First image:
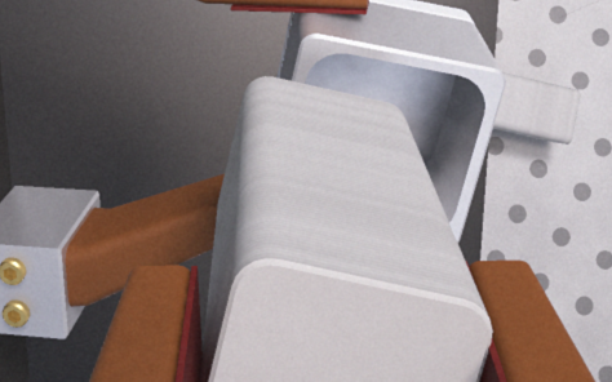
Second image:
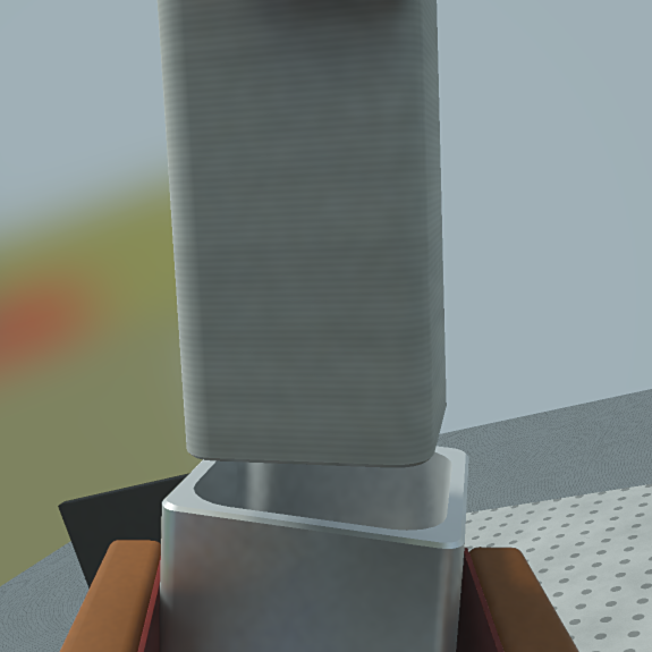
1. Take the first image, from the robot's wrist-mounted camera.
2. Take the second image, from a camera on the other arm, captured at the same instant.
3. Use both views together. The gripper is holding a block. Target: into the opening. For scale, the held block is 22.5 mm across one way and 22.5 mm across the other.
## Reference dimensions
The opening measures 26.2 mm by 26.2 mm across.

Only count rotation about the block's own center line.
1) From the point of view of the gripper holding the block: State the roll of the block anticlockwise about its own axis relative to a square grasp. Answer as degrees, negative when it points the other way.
-14.5
